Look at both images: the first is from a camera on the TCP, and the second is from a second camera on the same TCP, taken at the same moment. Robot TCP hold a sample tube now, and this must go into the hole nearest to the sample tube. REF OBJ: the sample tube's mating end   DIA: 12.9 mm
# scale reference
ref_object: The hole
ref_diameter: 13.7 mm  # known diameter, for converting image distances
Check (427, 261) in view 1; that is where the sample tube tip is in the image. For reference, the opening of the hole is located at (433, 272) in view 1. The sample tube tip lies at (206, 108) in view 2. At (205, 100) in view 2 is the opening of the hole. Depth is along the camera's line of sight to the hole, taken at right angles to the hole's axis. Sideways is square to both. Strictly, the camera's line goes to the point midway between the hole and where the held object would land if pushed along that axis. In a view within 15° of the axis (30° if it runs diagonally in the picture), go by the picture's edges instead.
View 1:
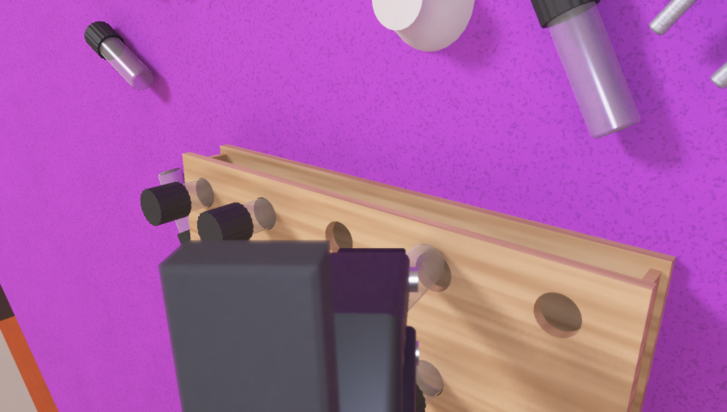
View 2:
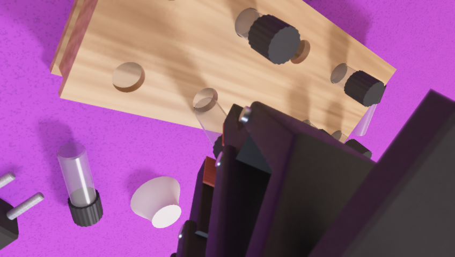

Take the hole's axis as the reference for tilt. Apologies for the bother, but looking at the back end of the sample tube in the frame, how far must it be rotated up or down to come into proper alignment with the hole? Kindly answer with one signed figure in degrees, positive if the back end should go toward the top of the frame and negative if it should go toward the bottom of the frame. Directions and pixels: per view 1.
+6.9°
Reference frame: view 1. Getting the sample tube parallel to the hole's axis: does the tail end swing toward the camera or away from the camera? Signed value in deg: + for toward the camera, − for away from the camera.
-8.4
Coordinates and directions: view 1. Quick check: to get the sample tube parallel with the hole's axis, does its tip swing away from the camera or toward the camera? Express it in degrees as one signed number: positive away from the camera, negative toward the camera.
-8.4
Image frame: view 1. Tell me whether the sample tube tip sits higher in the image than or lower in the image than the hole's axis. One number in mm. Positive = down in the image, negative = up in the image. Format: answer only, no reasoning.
-4
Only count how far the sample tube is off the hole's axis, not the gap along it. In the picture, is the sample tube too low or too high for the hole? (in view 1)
It's too high in the picture.
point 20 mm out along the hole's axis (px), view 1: (396, 294)
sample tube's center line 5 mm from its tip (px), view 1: (421, 267)
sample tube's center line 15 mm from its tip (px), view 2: (216, 123)
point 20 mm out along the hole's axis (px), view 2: (226, 121)
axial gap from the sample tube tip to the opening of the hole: 1 mm
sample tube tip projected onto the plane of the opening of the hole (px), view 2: (204, 107)
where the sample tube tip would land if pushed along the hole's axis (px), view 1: (429, 260)
